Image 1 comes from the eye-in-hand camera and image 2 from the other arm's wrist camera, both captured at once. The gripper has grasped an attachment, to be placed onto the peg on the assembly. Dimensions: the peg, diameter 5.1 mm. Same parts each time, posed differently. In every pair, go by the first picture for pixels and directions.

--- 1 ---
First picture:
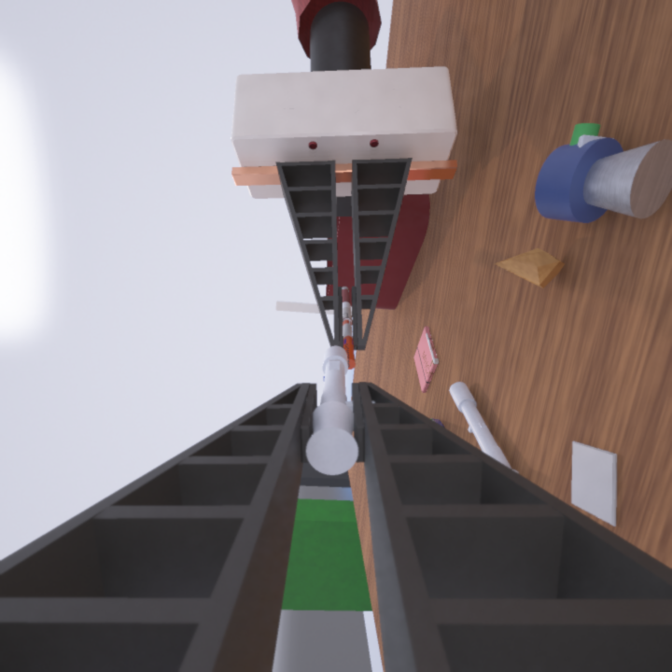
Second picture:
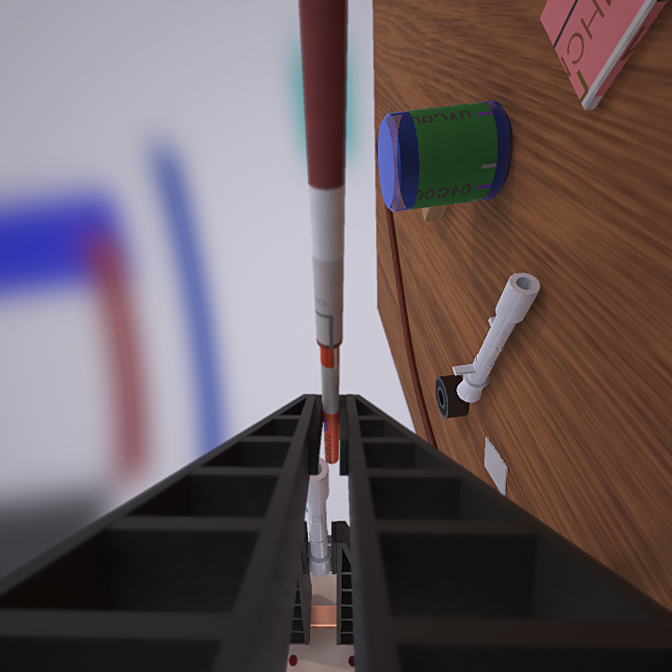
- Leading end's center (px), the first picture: [335, 357]
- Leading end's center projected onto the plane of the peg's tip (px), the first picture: [335, 356]

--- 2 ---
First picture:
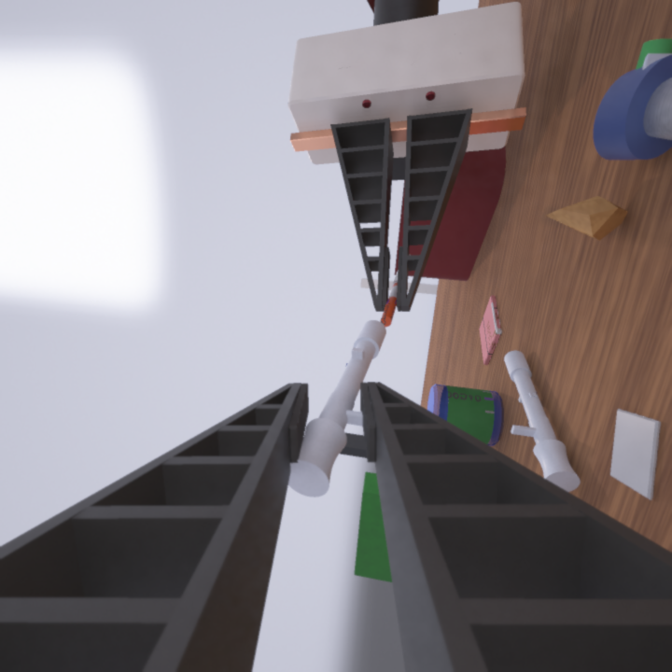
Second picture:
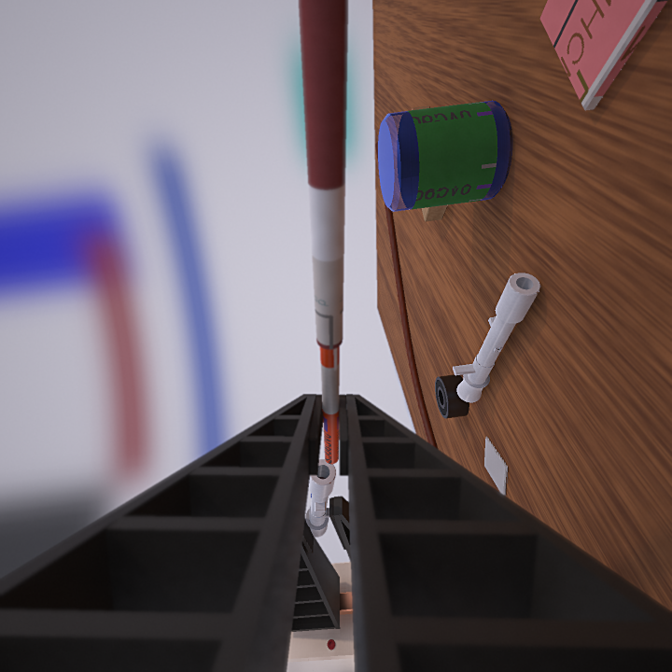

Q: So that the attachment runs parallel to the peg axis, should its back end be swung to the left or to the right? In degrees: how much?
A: 2° right
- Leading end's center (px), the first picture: [374, 330]
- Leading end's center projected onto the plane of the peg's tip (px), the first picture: [378, 321]
